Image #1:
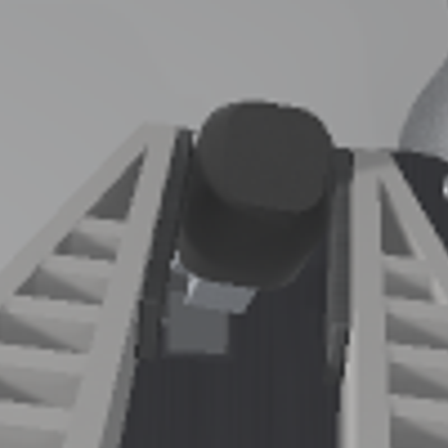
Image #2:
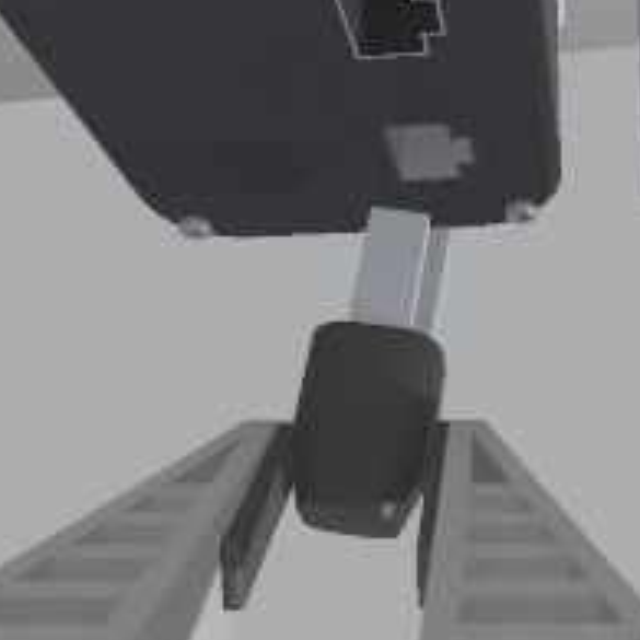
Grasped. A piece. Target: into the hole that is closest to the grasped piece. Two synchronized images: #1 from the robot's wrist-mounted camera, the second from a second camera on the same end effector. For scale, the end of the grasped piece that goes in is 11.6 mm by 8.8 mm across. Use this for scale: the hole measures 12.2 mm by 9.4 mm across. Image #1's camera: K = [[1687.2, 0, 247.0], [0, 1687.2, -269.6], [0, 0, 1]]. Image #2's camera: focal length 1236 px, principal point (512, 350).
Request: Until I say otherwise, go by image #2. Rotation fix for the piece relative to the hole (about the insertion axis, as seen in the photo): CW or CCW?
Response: CCW
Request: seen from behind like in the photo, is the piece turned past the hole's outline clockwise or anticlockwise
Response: clockwise
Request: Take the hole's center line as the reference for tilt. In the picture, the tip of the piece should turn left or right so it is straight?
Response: left
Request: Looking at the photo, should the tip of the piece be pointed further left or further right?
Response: It should be pointed further left.
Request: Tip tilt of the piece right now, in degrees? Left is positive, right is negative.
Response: -8°
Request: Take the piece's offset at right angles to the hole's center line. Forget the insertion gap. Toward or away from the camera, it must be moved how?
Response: Toward the camera
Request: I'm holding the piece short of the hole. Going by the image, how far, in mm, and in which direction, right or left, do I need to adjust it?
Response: 2.0 mm, right
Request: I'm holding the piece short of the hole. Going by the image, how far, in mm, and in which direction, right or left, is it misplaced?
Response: 2.0 mm, left
